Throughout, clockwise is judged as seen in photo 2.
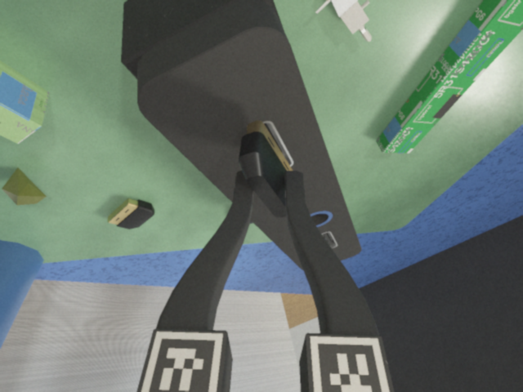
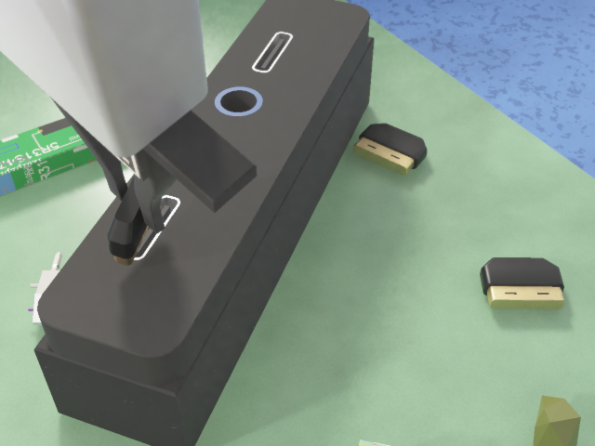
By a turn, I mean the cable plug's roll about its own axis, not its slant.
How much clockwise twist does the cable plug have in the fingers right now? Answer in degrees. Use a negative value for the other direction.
-27
